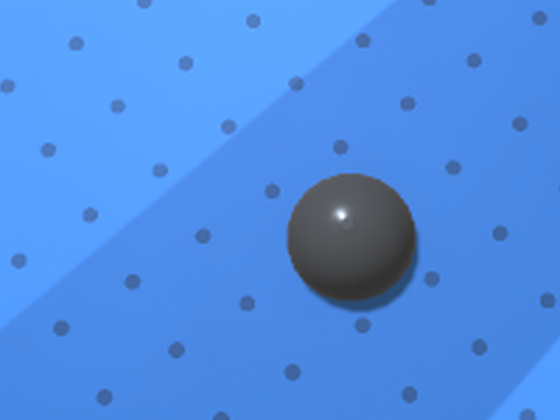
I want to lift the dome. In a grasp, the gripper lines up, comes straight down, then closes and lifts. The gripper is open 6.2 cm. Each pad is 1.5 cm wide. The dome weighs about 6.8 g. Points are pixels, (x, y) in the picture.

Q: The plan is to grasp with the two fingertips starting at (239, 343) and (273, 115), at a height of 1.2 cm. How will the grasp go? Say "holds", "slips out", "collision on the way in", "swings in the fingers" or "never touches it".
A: never touches it
